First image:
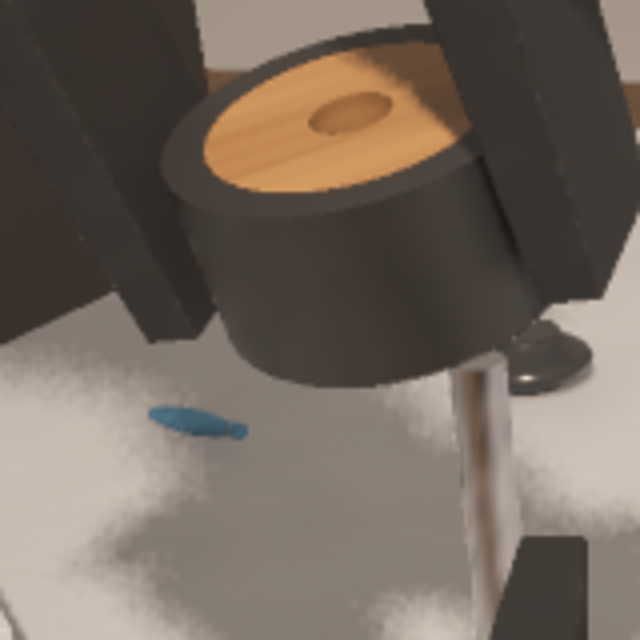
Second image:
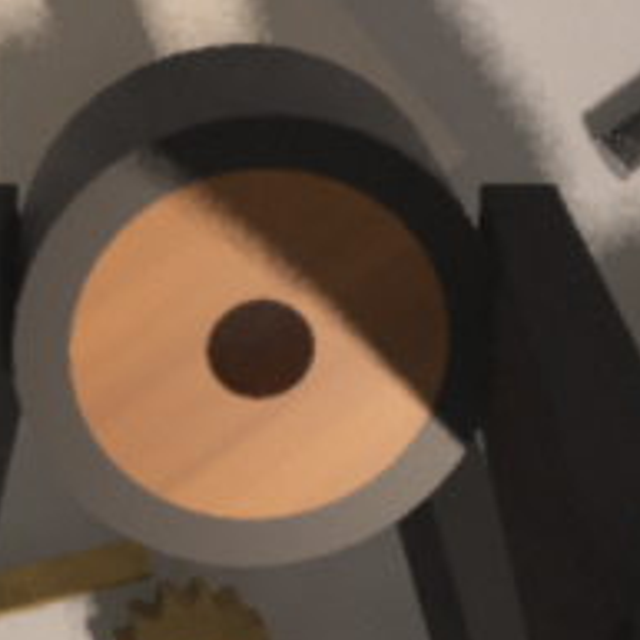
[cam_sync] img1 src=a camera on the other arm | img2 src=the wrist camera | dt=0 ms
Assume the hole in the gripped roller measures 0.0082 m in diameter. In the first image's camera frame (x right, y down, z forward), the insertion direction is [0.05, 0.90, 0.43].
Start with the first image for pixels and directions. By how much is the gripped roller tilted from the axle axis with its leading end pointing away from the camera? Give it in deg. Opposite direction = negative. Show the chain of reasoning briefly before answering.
If it were straight, the gripped roller would be seen about 73° from end-on
It's seen about 60° from end-on
Its tail end leans 73 - 60 = 13° towards the camera, so its leading end points away from the camera
Answer: 13

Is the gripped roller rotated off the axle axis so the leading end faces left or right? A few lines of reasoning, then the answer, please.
Leading end at x=405, y=283
10 mm back along its center line: x=377, y=198
If it were straight, that would be at x=393, y=186
The difference has a component of 16.5 px left
At about 10.27 px/mm, that's 16.5 / 10.27 = 1.6 mm
Its tail end leans asin(1.6 / 10) = 9° that way, so its leading end points right
Answer: right

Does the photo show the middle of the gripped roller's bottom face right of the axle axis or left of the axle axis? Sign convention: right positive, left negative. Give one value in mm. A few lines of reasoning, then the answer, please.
Leading end at x=405, y=283, axle at x=476, y=360
Gap along the axis ≈ 9.9 mm
Pushed straight on, it lands at x=415, y=375
Its miss has a component of 61.8 px left
Scale that way ≈ 9.61 px/mm
Offset = 61.8 / 9.61 = 6.4 mm
Answer: -6.4

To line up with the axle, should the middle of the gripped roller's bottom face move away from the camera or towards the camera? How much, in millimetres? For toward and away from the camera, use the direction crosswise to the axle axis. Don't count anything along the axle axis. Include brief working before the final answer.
Leading end at x=405, y=283, axle at x=476, y=360
Gap along the axis ≈ 9.9 mm
Pushed straight on, it lands at x=415, y=375
Its miss has a component of 8.8 px towards the camera
Scale that way ≈ 3.26 px/mm
Offset = 8.8 / 3.26 = 2.7 mm
Answer: 2.7 mm away
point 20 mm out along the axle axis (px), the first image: x=457, y=173
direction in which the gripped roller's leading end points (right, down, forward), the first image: [0.17, 0.75, 0.64]
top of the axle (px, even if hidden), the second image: x=271, y=181
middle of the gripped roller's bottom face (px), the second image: x=236, y=252
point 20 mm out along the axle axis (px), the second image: x=311, y=196
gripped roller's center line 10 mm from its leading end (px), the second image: x=248, y=300
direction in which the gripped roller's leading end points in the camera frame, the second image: [-0.10, -0.33, 0.94]
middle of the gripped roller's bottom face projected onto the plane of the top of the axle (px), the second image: x=220, y=242
